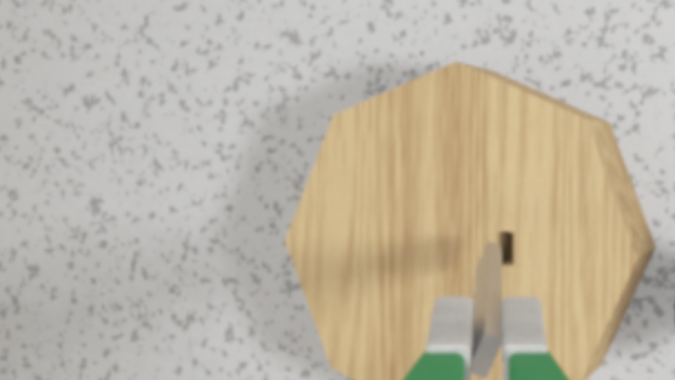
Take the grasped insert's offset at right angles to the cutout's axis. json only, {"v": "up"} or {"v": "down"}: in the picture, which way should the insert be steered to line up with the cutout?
{"v": "up"}
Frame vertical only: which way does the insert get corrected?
Toward the top
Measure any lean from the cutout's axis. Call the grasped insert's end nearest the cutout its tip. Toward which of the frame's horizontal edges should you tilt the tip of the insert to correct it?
Toward the bottom edge
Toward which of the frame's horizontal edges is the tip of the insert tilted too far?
Toward the top edge
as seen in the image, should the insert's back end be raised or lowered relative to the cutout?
it should be raised.
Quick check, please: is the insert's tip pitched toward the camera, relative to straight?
No
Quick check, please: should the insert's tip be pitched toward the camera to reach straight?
Yes
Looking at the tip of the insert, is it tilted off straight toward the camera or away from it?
Away
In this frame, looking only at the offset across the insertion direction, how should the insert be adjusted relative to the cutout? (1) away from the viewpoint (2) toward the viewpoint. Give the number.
2
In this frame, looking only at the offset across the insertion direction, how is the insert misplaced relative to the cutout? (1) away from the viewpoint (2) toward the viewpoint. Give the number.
1
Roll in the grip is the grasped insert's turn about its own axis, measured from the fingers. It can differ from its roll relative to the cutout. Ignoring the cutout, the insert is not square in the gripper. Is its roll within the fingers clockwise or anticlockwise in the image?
Clockwise
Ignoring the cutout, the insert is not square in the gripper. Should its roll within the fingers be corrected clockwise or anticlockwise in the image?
Anticlockwise
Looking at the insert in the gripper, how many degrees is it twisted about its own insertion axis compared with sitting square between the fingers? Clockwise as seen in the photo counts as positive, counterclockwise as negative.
23°
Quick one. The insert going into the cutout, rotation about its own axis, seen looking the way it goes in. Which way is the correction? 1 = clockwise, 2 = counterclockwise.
2
